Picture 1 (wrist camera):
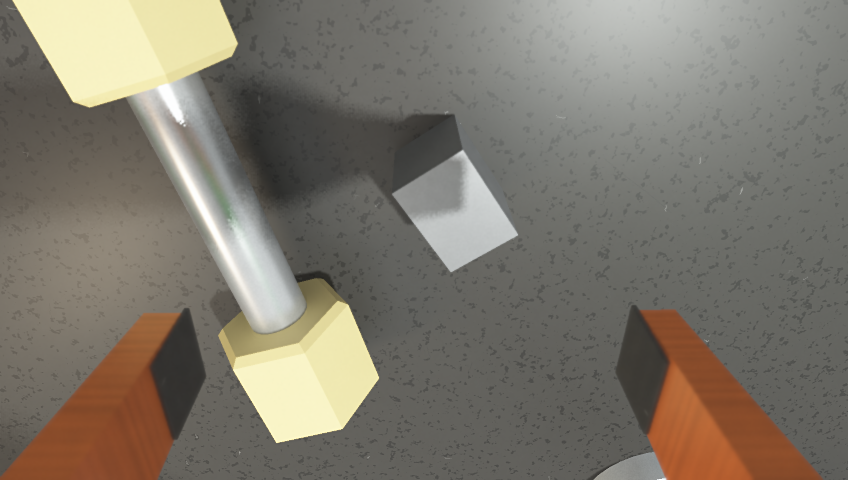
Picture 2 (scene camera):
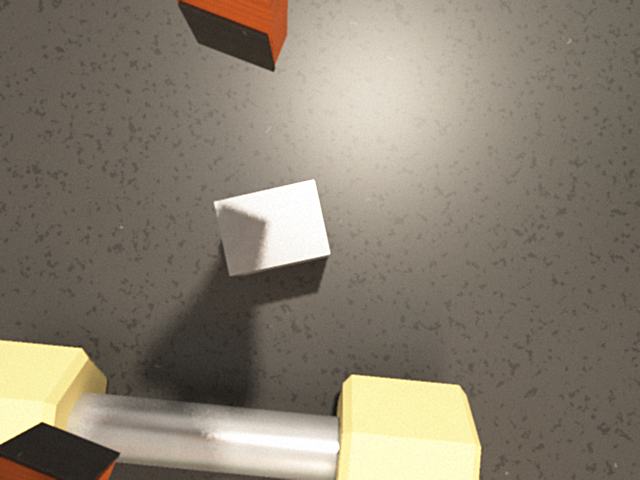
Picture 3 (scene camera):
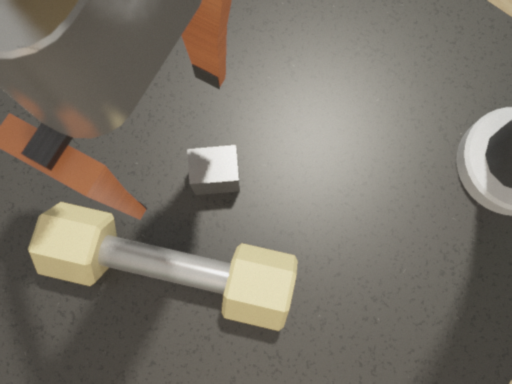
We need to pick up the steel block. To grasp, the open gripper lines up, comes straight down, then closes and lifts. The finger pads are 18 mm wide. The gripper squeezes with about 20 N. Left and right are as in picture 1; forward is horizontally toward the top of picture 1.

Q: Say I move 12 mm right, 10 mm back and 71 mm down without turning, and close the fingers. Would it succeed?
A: No

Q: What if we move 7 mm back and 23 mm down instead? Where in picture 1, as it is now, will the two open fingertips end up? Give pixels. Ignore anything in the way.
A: (235, 302) and (586, 300)

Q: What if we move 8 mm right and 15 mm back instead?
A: (248, 397) and (644, 393)
